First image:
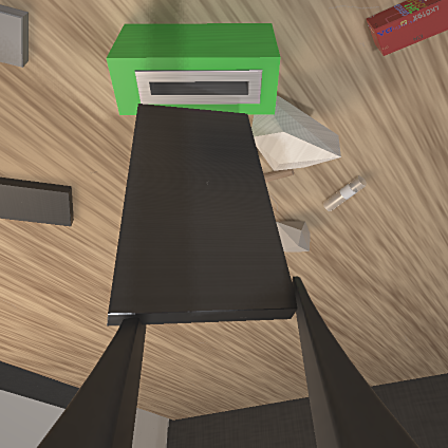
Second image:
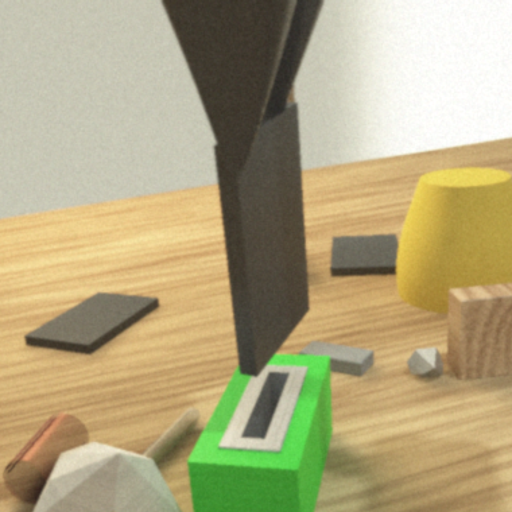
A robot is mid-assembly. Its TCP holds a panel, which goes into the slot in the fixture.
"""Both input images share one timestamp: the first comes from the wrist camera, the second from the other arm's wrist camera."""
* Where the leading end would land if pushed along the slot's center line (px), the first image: (197, 80)
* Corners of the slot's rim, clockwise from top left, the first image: (148, 81), (249, 81), (248, 94), (151, 95)
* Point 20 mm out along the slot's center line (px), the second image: (263, 355)
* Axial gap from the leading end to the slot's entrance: 26 mm
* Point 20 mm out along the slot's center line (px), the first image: (196, 113)

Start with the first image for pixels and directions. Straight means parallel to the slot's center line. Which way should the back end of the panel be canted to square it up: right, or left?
It should be canted left.
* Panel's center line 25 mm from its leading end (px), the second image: (271, 279)
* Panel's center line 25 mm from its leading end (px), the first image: (196, 155)

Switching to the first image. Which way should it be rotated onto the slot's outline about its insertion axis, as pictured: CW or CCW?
CCW

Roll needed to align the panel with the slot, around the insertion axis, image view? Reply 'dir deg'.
ccw 13
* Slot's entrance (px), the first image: (199, 88)

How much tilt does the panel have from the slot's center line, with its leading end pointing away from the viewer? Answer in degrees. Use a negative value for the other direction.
1
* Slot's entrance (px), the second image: (267, 402)
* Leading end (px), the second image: (277, 340)
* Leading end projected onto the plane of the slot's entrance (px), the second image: (281, 402)
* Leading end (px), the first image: (193, 113)

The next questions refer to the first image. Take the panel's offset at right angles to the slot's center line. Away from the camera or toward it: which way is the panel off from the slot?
toward

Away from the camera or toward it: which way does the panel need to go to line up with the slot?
away
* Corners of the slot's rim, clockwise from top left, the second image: (268, 371), (290, 372), (264, 439), (240, 437)

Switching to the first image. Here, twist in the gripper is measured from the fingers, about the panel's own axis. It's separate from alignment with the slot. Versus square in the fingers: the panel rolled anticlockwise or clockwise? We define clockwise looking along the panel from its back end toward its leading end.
Clockwise
